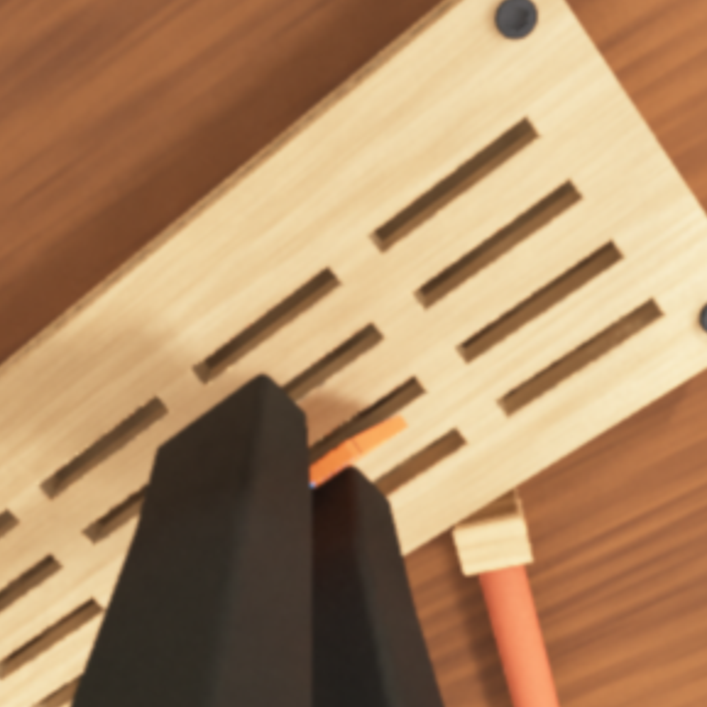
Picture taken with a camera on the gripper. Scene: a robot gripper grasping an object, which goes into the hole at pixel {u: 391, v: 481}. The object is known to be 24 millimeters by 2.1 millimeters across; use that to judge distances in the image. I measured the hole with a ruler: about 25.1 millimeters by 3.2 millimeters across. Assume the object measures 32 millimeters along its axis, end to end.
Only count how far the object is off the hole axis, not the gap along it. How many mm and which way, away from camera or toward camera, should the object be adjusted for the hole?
3.3 mm away from the camera.
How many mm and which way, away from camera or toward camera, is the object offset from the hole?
3.3 mm toward the camera.
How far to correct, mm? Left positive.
-7.9 mm
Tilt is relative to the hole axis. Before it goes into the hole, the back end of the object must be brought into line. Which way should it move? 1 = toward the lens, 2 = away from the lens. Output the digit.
2
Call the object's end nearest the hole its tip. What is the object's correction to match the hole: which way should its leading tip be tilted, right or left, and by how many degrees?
Left, 13 degrees
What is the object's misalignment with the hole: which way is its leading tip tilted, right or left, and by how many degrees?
Right, 13 degrees
